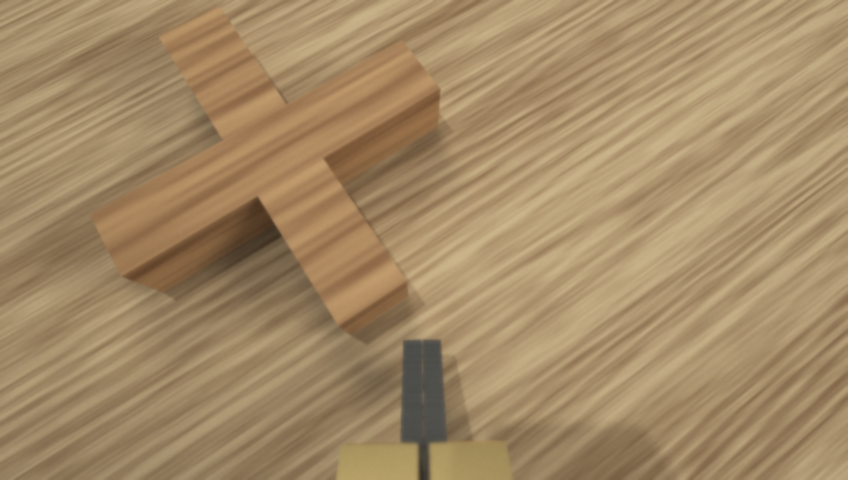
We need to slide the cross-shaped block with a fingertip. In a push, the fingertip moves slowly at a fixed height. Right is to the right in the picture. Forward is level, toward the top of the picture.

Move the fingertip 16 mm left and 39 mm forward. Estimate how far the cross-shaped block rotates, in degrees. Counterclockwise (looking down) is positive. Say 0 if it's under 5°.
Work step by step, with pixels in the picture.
The push goes from [422, 364] to [366, 224].
In the picture, it goes mostly up.
The center of mass is at [282, 165].
The push's line passes right of the center of mass.
Pushing up, right of the center of mass, turns it counterclockwise.
Answer: 10
